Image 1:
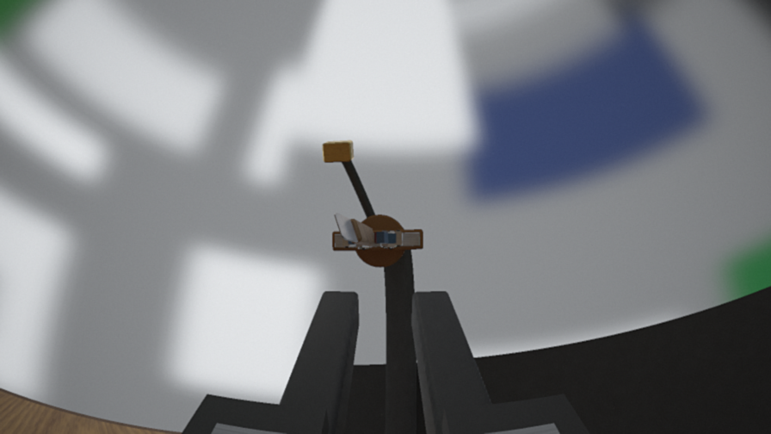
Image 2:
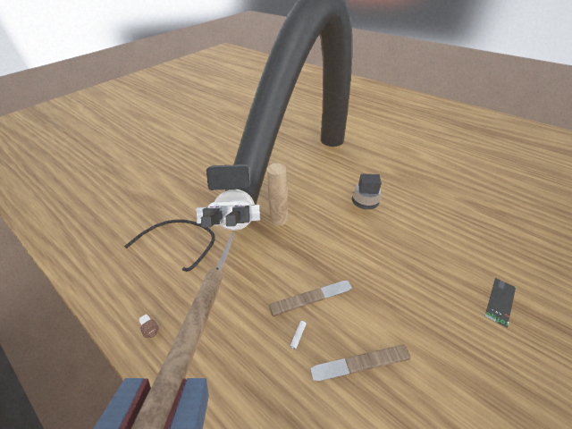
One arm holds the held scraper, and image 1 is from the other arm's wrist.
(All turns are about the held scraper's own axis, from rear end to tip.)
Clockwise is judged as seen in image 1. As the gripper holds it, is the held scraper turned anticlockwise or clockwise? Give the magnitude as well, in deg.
anticlockwise, 19°
